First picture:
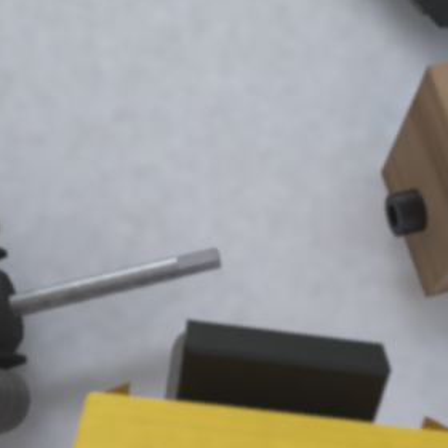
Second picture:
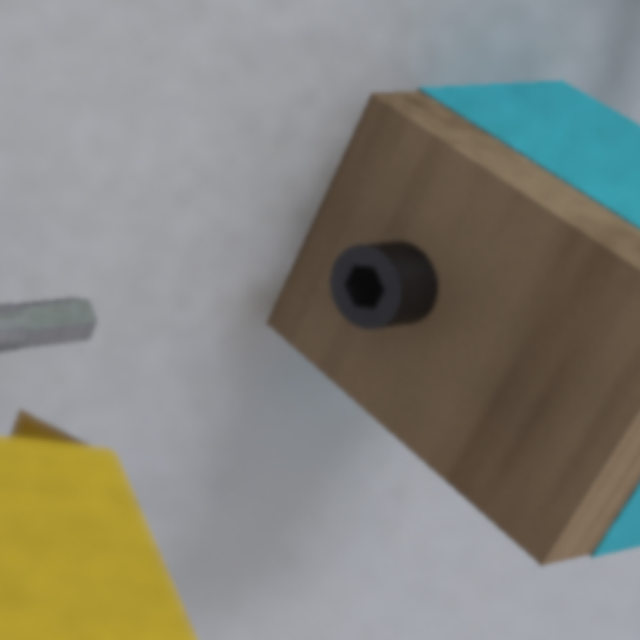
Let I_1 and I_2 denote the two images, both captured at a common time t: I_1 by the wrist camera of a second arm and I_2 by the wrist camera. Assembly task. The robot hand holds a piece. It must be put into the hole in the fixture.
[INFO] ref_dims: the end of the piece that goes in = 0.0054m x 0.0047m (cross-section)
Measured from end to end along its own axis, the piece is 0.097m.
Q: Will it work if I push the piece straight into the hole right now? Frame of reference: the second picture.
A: Yes. It's lined up and straight, so slide it straight in.
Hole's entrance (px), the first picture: (393, 215)
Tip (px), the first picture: (219, 257)
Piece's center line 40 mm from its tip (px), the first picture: (51, 297)
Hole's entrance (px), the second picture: (364, 287)
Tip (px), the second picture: (84, 318)
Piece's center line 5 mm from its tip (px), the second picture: (48, 322)
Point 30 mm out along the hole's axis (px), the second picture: (178, 309)
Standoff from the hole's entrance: 43.7 mm
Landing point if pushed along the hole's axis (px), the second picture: (363, 284)
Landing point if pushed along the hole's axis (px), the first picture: (392, 215)
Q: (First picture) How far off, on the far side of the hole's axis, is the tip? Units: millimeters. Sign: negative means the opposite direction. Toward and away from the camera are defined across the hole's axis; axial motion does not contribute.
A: 0.3
